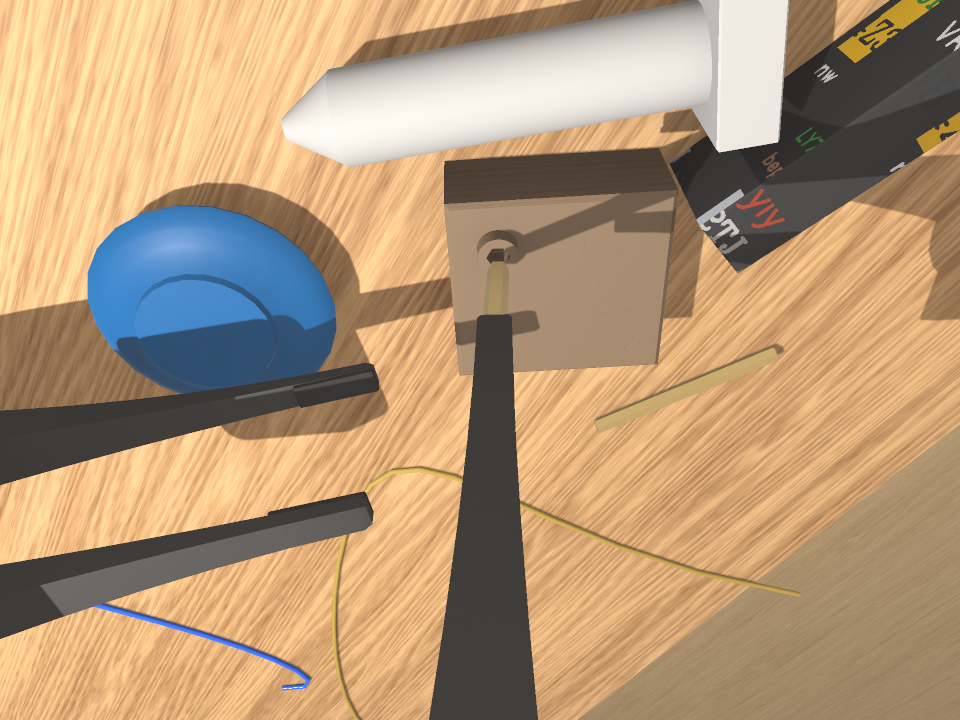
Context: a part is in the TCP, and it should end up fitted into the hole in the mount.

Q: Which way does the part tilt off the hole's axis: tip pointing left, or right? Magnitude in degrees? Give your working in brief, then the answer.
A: Tip at (498, 269)
20 mm back along its center line: (496, 301)
If it were straight, that would be at (502, 316)
The difference has a component of 4.8 px left
At about 4.28 px/mm, that's 4.8 / 4.28 = 1.1 mm
Its tail end leans asin(1.1 / 20) = 3° that way, so its tip points right
Answer: 3° right
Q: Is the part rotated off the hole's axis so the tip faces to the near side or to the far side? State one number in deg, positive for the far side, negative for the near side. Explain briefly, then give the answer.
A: If it were straight, the part would be seen about 33° from end-on
It's seen about 21° from end-on
Its tail end leans 33 - 21 = 12° to the near side, so its tip points to the far side
Answer: 12
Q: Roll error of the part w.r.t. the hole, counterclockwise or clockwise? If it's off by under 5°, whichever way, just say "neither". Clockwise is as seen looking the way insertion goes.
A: neither
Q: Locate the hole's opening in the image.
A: (498, 257)
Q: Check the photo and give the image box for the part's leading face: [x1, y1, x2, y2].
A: [488, 260, 508, 278]
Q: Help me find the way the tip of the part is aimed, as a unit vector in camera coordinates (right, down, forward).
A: [0.05, -0.46, 0.88]
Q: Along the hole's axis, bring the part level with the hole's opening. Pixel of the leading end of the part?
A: (497, 257)
